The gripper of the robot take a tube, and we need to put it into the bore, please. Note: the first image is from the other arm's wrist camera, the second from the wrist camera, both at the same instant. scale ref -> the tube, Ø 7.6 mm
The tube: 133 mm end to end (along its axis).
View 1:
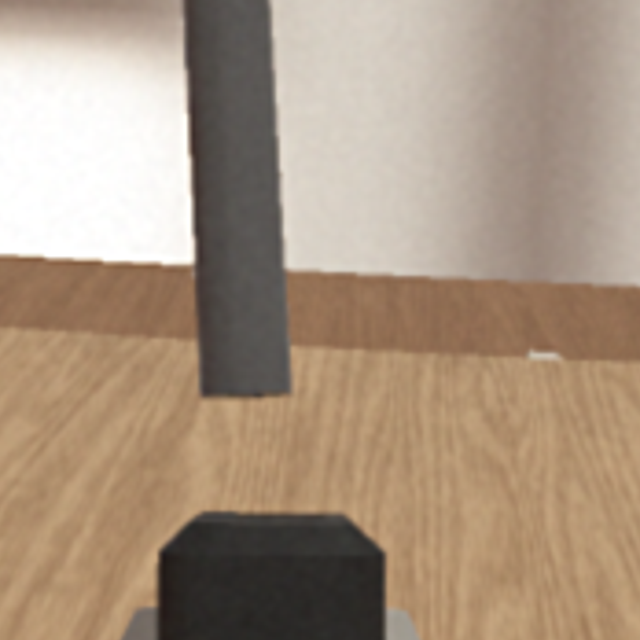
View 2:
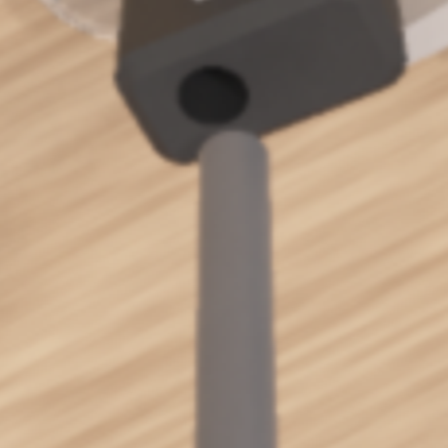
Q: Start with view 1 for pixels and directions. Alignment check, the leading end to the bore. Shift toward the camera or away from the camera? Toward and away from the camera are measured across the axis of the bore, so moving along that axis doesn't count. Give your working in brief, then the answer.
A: View 1: leading end at x=246, y=396, bore at x=277, y=515
View 2: leading end at x=234, y=159, bore at x=213, y=96
Let g be the gap along the axis, d the offset away from view 1's camera, and s the offset to the right in view 1
s ≈ -2.6 mm
In view 1 it looks 9.7 mm out along the axis: 1.0 g + 0.03 d = 9.7
In view 2 it looks 2.3 mm across the axis (right is positive): -0.89 d - 0.45 s = 2.3
Solving: g = 9.7 mm, d = -1.3 mm
=> Away
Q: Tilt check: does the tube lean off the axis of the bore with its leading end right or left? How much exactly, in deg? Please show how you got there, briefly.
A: Leading end at x=246, y=396
30 mm back along its center line: x=228, y=39
If it were straight, that would be at x=250, y=36
The difference has a component of 21.9 px left
At about 11.87 px/mm, that's 21.9 / 11.87 = 1.8 mm
Its rear end leans asin(1.8 / 30) = 3° that way, so its leading end points right
=> Right, 3°
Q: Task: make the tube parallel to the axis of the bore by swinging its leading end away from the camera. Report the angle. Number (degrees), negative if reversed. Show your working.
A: Leading end at x=246, y=396
30 mm back along its center line: x=228, y=39
If it were straight, that would be at x=250, y=36
The difference has a component of 2.5 px away from the camera
At about 2.72 px/mm, that's 2.5 / 2.72 = 0.9 mm
Its rear end leans asin(0.9 / 30) = 2° that way, so its leading end points toward the camera
=> 2
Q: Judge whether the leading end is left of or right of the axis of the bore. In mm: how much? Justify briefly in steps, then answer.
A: Leading end at x=246, y=396, bore at x=277, y=515
Gap along the axis ≈ 9.8 mm
Pushed straight in, it lands at x=245, y=515
Its miss has a component of 31.9 px left
Scale that way ≈ 12.31 px/mm
Offset = 31.9 / 12.31 = 2.6 mm
=> Left, 2.6 mm
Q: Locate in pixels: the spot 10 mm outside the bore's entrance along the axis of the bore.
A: x=278, y=394
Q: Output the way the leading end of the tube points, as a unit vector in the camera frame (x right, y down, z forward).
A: [0.06, 0.97, -0.25]
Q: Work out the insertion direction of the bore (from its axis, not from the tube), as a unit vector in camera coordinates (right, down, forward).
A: [-0.01, 0.98, -0.22]
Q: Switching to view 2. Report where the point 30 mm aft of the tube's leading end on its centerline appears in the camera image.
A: x=235, y=357
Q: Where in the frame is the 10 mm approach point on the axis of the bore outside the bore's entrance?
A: x=212, y=147
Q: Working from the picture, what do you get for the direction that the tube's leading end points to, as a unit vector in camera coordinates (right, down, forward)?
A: [-0.02, -0.67, 0.75]
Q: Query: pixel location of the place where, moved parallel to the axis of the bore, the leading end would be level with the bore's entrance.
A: x=234, y=109
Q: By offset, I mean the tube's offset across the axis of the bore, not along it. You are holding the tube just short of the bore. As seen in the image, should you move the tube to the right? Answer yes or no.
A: No
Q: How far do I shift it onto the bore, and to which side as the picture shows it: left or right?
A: 2.3 mm to the left
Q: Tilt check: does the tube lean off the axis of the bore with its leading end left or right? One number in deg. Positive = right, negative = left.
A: 0
